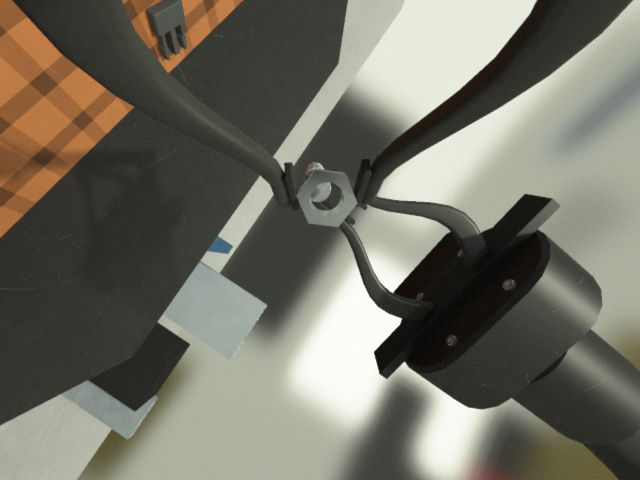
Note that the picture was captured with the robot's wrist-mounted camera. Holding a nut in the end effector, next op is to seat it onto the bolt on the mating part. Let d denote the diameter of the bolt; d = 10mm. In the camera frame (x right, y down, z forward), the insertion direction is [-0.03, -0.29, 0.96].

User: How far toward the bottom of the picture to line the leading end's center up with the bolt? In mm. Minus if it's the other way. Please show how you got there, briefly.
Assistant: Leading end at (325, 195), bolt at (317, 188)
Gap along the axis ≈ 10.8 mm
Pushed straight on, it lands at (324, 190)
Its miss has a component of 2.1 px toward the bottom of the picture
Scale that way ≈ 2.78 px/mm
Offset = 2.1 / 2.78 = 0.8 mm
=> -0.8
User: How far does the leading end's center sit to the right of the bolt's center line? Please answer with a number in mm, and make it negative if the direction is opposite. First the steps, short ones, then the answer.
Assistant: Leading end at (325, 195), bolt at (317, 188)
Gap along the axis ≈ 10.8 mm
Pushed straight on, it lands at (324, 190)
Its miss has a component of 6.8 px to the right
Scale that way ≈ 2.77 px/mm
Offset = 6.8 / 2.77 = 2.5 mm
=> +2.5
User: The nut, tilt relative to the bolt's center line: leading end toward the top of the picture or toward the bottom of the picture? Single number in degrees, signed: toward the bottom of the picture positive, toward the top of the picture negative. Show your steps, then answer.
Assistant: Leading end at (325, 195)
10 mm back along its center line: (327, 200)
If it were straight, that would be at (327, 200)
The difference has a component of 0.0 px toward the bottom of the picture
At about 3.38 px/mm, that's 0.0 / 3.38 = 0.0 mm
Its back end leans asin(0.0 / 10) = 0° that way
=> 0
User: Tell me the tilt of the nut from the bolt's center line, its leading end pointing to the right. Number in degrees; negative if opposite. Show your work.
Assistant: Leading end at (325, 195)
10 mm back along its center line: (327, 200)
If it were straight, that would be at (327, 200)
The difference has a component of 0.0 px to the left
At about 3.4 px/mm, that's 0.0 / 3.4 = 0.0 mm
Its back end leans asin(0.0 / 10) = 0° that way
=> 0
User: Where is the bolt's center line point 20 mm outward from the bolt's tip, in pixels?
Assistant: (318, 197)
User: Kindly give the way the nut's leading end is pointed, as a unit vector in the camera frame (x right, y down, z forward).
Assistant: [-0.03, -0.29, 0.96]
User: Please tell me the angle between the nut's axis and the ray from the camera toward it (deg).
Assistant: 9°
